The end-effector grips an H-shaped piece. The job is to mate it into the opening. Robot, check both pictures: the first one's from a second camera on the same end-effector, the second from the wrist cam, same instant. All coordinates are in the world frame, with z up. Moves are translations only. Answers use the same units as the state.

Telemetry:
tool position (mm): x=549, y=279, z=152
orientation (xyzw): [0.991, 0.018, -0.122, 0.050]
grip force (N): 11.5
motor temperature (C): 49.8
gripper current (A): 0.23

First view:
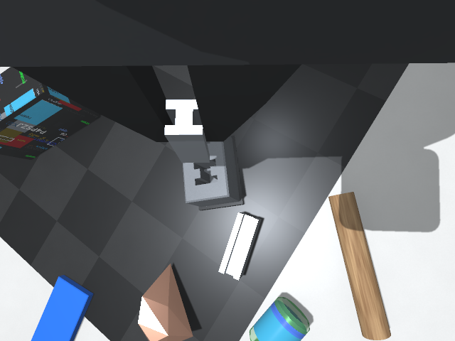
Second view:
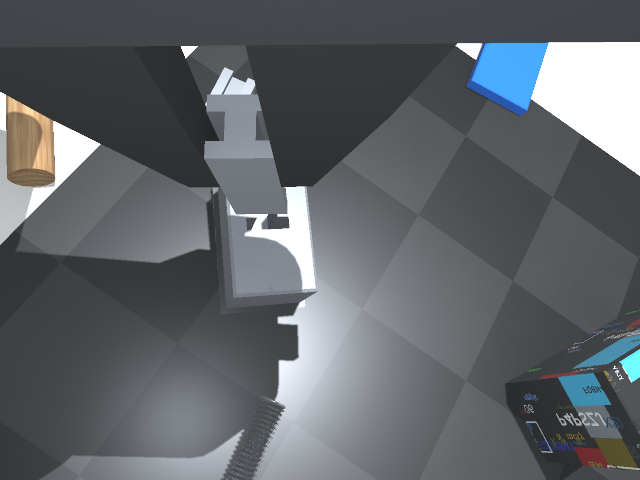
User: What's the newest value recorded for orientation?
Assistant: [0.991, 0.018, -0.122, 0.050]

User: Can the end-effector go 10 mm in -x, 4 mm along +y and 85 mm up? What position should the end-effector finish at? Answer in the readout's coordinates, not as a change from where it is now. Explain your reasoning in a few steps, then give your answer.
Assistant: Now at x=549, y=279, z=152
Move by x=-10, y=4, z=85
x: 549 - 10 = 539
y: 279 + 4 = 283
z: 152 + 85 = 237
Final answer: x=539, y=283, z=237
